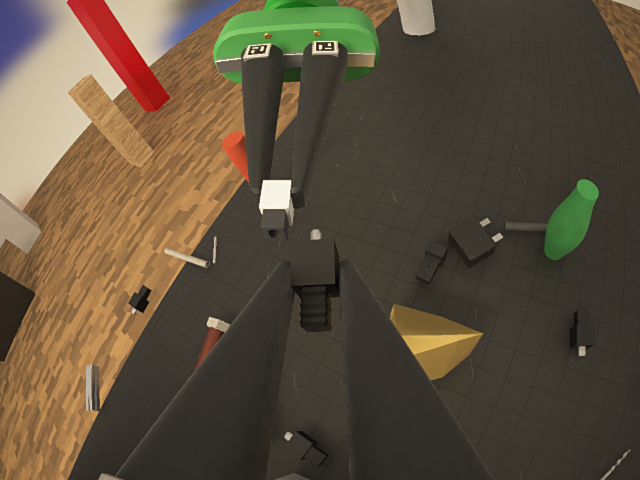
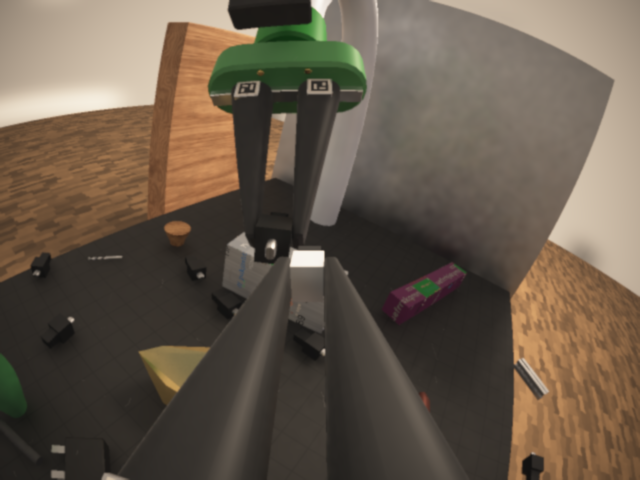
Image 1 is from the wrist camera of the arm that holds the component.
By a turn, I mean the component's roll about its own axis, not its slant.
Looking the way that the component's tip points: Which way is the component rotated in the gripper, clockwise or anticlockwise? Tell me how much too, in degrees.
anticlockwise, 8 degrees
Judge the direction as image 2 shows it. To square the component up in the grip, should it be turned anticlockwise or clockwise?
anticlockwise
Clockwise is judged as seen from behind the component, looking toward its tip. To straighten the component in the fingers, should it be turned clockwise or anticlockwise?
clockwise
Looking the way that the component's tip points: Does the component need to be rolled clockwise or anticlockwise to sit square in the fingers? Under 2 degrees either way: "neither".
clockwise
